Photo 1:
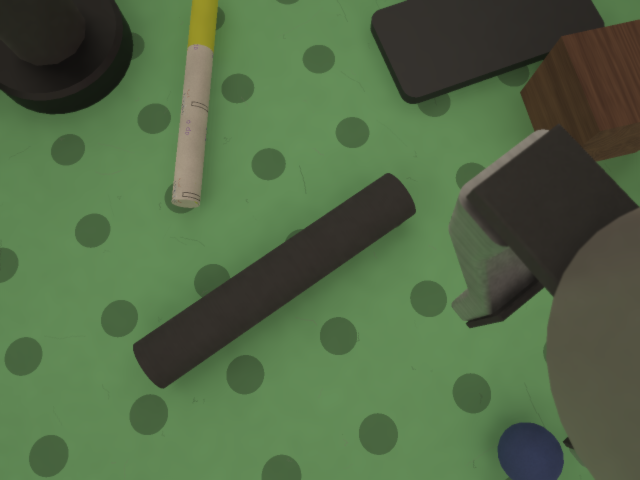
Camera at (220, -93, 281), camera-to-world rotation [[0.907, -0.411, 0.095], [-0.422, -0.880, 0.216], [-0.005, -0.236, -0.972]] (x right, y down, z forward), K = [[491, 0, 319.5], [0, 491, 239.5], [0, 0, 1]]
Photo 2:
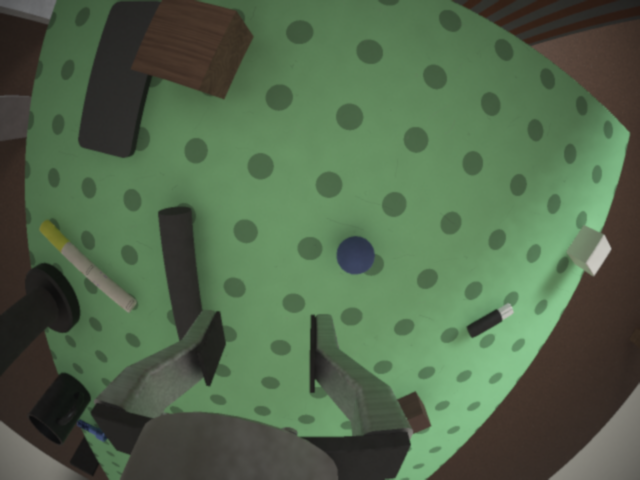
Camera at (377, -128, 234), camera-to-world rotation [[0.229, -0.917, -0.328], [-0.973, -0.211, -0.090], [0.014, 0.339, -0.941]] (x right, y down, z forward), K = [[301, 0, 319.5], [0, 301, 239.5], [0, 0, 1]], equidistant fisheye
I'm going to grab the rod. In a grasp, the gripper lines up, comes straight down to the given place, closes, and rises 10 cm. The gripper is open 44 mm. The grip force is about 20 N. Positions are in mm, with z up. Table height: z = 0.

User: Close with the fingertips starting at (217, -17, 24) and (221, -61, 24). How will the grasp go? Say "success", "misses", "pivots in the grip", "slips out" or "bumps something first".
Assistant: slips out
